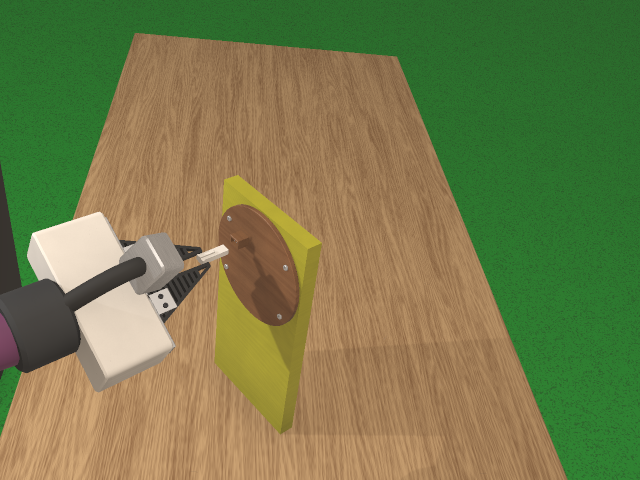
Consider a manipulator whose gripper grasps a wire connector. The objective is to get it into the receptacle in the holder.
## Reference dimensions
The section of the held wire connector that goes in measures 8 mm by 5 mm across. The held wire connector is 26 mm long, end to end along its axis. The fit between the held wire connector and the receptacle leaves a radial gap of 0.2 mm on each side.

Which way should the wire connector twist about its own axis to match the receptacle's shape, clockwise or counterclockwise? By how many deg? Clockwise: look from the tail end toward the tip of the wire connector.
Hard to tell from this view: probably between 36 degrees clockwise and 13 degrees counterclockwise. A closer look or another angle would help.

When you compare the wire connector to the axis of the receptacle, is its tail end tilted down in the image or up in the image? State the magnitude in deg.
0 degrees

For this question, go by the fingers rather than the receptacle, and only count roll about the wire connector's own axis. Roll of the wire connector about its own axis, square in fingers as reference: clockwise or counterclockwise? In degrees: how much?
Can't tell exactly from this view: probably between 15 degrees counterclockwise and 65 degrees counterclockwise. I'd look again from closer, or from another side.

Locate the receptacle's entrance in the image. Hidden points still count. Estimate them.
[233, 242]

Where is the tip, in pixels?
[225, 249]

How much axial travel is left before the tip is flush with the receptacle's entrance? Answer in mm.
9.4 mm

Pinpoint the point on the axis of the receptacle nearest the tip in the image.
[224, 245]

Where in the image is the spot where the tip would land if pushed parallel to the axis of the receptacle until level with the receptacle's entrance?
[235, 245]
